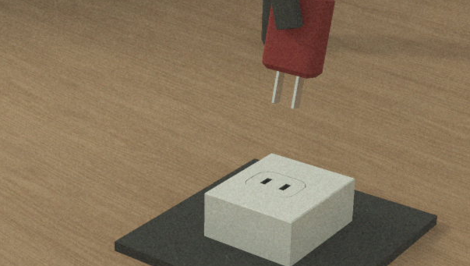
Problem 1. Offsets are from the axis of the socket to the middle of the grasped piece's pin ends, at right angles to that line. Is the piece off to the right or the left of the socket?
It's off to the right.
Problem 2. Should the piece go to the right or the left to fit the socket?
It should go to the left.
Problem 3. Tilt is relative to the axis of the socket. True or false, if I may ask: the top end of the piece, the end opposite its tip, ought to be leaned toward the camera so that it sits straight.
True
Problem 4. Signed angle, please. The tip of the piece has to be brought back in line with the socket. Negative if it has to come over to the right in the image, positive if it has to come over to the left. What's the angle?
-7°
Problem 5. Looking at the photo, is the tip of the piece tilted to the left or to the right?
To the left.
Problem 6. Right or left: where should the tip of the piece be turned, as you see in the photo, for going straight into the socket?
right
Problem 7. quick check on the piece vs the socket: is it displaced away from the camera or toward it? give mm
toward the camera, 2.3 mm
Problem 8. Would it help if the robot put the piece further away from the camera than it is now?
Yes
